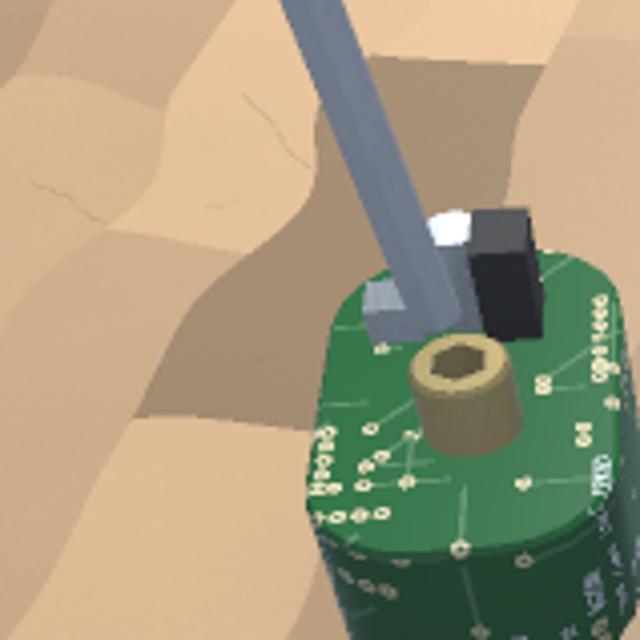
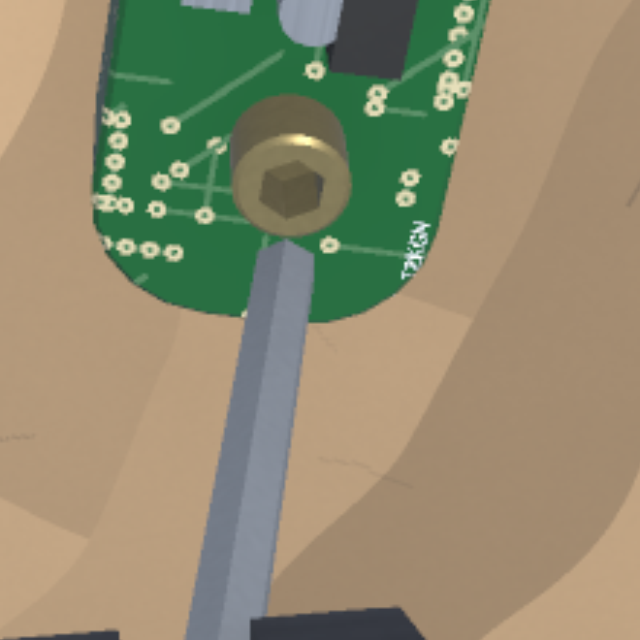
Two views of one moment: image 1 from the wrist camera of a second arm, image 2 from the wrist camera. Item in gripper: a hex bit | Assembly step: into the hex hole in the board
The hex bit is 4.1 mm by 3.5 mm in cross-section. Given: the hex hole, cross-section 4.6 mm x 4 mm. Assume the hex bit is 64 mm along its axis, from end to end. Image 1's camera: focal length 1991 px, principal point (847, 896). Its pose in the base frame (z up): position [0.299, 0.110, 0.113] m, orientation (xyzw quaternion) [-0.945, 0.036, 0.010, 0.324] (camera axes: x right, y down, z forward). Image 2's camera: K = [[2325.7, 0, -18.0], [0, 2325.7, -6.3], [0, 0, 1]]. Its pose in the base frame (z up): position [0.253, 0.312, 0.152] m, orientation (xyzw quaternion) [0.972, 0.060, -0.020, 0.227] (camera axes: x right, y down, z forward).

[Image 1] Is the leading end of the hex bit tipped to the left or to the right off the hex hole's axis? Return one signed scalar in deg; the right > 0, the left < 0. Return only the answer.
+7.2
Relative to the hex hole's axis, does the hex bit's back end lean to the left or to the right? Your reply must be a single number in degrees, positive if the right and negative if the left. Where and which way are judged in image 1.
-7.2
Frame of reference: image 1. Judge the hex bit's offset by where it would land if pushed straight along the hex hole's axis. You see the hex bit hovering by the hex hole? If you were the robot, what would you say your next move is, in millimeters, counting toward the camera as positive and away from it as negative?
-2.3 mm
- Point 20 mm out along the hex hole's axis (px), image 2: (309, 367)
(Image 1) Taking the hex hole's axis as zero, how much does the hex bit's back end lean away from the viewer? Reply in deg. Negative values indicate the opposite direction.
+4.3
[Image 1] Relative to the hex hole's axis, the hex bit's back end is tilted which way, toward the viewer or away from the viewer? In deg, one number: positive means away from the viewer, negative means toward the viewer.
+4.3
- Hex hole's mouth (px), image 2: (291, 189)
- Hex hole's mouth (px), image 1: (458, 362)
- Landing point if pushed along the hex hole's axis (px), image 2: (281, 220)
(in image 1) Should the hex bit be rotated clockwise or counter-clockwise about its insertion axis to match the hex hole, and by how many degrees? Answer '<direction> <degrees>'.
clockwise 9.3
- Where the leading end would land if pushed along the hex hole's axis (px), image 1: (453, 382)
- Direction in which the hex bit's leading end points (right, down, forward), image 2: [0.20, -0.37, 0.91]
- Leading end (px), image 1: (438, 320)
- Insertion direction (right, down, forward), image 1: [0.04, 0.61, 0.79]
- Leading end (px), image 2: (286, 265)
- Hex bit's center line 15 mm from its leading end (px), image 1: (362, 130)
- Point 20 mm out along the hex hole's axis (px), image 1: (400, 118)
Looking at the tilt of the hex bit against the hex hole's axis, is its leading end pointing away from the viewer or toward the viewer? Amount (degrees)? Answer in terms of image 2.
4.6° away
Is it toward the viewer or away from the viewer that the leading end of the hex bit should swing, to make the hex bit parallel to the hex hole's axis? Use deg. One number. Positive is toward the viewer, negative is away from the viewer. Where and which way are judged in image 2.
+4.6
